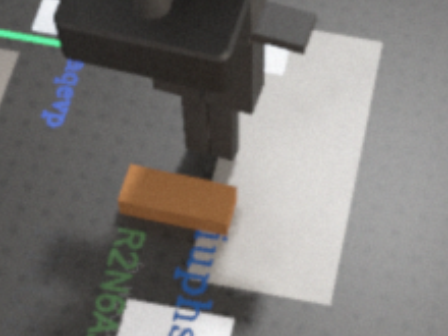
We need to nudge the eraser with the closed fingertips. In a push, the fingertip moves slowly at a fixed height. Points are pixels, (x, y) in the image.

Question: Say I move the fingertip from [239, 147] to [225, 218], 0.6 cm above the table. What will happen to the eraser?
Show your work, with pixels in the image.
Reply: In the image, it goes mostly down.
The center of mass is at [178, 199].
The push's line passes right of the center of mass.
Pushing down, right of the center of mass, turns it clockwise.
Answer: It slides, and turns clockwise by about 35° (seen from above).
